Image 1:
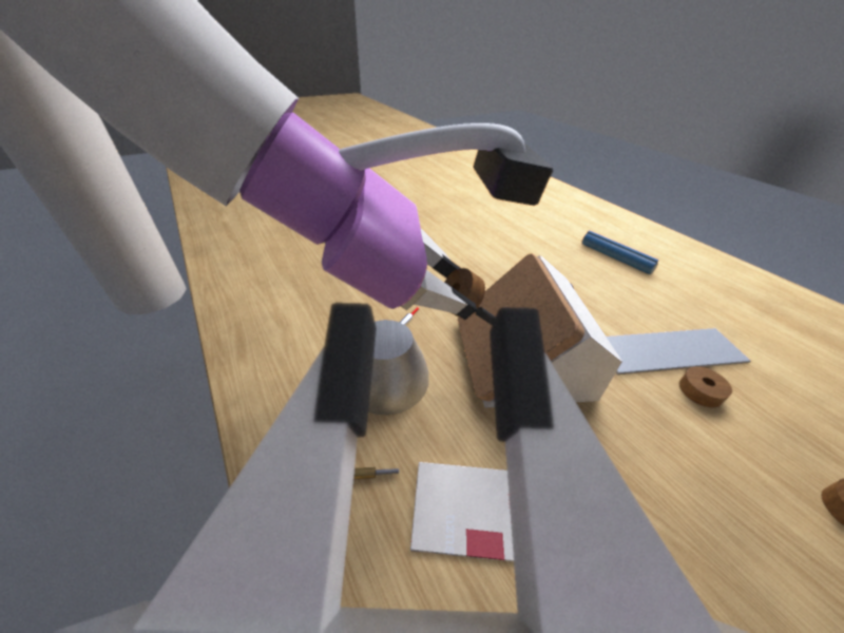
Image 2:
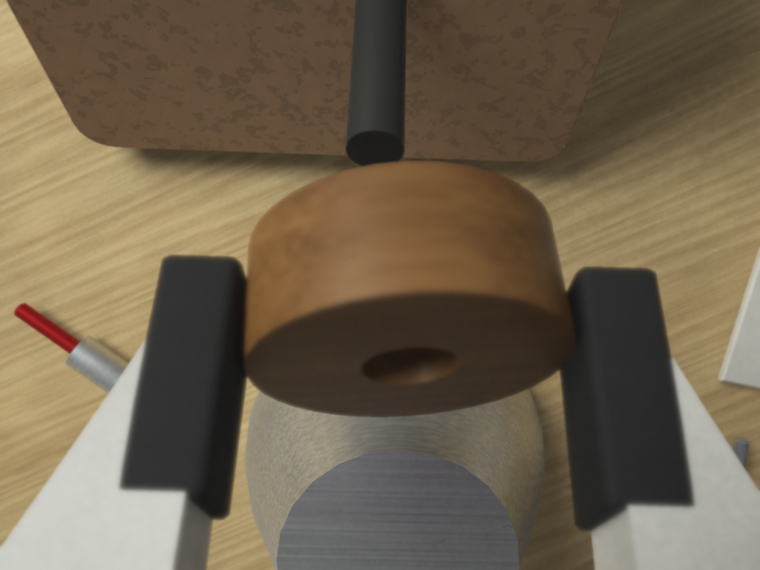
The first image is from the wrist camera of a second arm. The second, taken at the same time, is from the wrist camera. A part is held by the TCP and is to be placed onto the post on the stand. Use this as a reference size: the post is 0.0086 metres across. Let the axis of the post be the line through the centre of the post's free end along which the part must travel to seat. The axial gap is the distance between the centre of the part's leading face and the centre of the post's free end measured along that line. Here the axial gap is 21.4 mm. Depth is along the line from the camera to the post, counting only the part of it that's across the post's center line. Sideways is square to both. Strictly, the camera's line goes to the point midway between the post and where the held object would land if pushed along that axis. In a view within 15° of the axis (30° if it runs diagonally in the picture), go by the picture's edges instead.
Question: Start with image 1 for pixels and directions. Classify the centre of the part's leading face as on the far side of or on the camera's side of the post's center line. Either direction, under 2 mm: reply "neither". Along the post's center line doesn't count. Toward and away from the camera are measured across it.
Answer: camera's side
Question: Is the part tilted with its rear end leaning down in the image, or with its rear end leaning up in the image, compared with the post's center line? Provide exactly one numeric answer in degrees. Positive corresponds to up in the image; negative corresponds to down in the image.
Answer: -2
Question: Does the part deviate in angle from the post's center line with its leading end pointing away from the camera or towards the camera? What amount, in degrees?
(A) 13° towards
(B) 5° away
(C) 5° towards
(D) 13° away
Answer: B
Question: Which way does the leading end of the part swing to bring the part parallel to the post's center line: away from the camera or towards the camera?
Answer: towards
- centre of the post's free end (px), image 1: (478, 311)
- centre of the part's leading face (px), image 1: (467, 296)
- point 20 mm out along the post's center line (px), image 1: (462, 299)
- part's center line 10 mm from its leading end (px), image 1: (459, 291)
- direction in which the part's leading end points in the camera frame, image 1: [0.74, 0.39, 0.55]
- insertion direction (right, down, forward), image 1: [0.75, 0.45, 0.48]
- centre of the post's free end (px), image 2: (375, 149)
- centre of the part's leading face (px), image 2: (400, 253)
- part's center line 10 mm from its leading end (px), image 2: (406, 327)
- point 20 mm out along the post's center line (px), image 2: (370, 269)
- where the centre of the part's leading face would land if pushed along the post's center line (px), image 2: (402, 119)
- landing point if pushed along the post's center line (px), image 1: (485, 308)
